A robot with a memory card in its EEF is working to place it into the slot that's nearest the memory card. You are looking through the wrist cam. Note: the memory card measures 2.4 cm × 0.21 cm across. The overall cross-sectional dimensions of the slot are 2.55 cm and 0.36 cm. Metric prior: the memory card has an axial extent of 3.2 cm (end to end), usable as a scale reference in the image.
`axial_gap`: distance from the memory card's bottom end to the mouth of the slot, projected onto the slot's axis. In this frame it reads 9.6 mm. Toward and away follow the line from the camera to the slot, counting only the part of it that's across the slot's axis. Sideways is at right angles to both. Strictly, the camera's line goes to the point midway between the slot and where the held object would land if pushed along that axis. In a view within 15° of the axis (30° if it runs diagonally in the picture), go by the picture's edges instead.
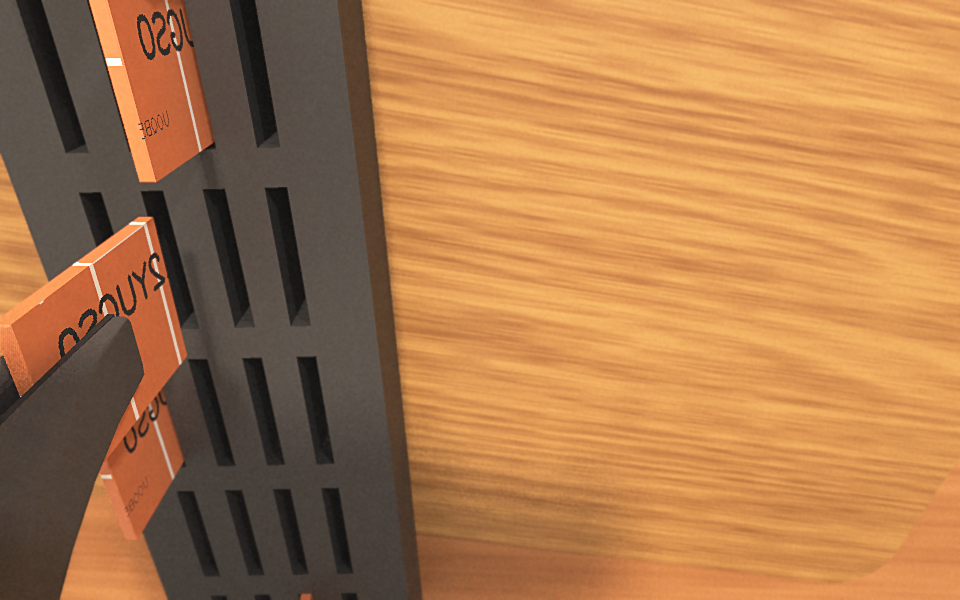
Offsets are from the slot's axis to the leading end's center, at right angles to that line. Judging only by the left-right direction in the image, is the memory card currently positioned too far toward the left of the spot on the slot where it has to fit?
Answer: No

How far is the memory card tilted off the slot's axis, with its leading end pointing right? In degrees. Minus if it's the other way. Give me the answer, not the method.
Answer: 1

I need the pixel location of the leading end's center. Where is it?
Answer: (164, 289)

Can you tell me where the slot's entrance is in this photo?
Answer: (171, 263)

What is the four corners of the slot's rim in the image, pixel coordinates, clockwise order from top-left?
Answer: (140, 190), (163, 190), (199, 328), (179, 329)

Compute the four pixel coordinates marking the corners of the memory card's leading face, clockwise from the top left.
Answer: (139, 216), (153, 216), (187, 355), (174, 354)

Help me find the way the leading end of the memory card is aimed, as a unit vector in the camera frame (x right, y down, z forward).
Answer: [0.02, -0.47, 0.88]

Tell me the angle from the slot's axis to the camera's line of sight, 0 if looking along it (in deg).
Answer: 35

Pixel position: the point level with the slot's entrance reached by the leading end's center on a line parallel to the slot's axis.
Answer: (189, 263)

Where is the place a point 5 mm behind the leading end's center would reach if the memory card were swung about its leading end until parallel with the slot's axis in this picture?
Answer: (150, 304)
